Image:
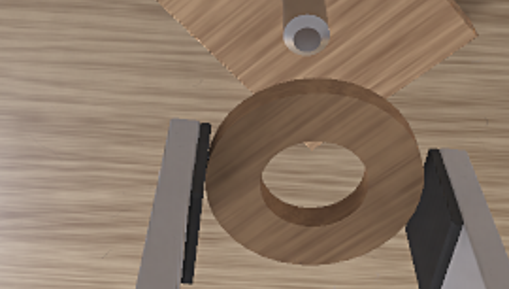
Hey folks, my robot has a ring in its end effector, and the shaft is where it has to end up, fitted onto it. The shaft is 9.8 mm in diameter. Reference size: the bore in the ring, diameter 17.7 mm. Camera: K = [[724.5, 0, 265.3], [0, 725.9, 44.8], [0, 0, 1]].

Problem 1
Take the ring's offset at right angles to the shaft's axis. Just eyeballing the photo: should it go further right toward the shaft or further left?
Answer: It should go further right.
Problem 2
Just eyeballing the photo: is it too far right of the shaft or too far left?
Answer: It's too far left.
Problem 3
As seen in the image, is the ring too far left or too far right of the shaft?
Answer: Too far left
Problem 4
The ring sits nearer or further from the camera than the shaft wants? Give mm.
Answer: Further, 5 mm.
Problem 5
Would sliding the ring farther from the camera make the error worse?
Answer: Yes
